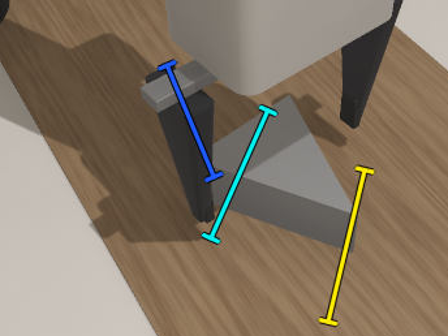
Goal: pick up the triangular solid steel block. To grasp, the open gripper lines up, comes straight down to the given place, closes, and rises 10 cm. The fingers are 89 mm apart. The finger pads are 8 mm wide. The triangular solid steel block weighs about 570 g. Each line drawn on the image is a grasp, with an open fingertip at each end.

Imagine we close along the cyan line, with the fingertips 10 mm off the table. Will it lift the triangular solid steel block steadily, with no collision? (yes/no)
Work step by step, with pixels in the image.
Open fingertips: [210, 238] and [267, 110]
Way in: clear.
The fingers overlap it by 18 mm from their tips.
They meet a corner or a slope.
That's too steep for friction to hold.
Answer: no
